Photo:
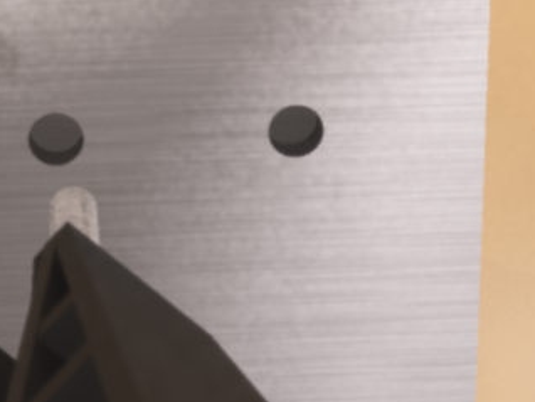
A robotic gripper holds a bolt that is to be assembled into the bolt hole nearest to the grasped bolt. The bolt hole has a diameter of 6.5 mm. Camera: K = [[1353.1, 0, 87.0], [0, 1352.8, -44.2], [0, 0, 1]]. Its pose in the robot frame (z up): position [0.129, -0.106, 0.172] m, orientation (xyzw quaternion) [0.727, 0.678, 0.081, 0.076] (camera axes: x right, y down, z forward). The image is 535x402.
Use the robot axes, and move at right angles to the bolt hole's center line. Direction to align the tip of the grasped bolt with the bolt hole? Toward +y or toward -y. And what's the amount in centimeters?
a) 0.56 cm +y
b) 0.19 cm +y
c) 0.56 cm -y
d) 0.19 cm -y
d
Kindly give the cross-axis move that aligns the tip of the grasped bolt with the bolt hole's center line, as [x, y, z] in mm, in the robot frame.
[-1.6, -1.9, 0.0]
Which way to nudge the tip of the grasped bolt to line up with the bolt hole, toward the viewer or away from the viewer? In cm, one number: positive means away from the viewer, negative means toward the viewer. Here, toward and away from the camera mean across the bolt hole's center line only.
-0.14
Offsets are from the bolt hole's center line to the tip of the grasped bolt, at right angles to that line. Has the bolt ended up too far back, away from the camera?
Yes
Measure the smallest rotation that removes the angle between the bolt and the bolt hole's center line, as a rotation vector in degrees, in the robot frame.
[0, 0, 0]
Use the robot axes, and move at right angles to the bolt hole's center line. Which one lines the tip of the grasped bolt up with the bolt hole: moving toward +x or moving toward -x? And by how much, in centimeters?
0.16 cm -x
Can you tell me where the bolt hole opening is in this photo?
[55, 139]
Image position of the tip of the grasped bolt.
[73, 208]
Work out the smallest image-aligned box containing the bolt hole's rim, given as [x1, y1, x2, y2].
[28, 113, 83, 165]
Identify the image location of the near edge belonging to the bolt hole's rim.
[56, 113]
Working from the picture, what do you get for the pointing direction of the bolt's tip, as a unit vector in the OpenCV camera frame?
[-0.01, -0.22, 0.98]
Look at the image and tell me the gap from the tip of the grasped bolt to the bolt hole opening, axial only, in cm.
1.64
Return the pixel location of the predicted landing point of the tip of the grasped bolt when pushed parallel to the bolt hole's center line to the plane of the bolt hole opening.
[72, 151]
